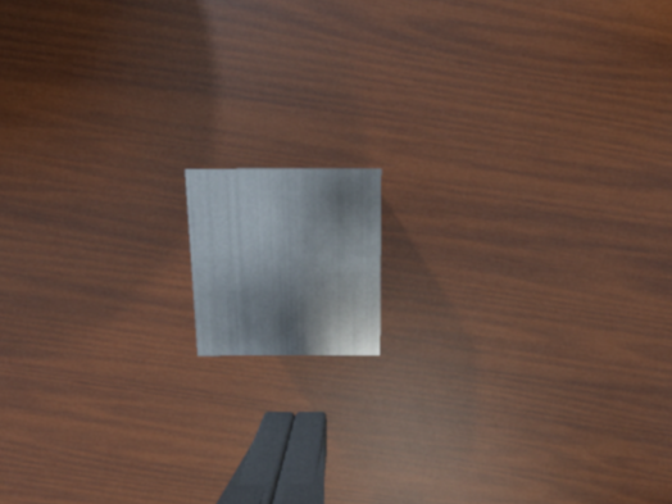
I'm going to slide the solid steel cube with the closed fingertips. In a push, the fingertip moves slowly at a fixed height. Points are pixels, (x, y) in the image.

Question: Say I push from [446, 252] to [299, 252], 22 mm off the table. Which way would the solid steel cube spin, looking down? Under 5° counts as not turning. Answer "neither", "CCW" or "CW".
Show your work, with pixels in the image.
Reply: In the image, it goes mostly left.
The center of mass is at [298, 252].
The push's line passes through the center of mass.
Pushing left, through the center of mass, slides it with almost no turn.
Answer: neither
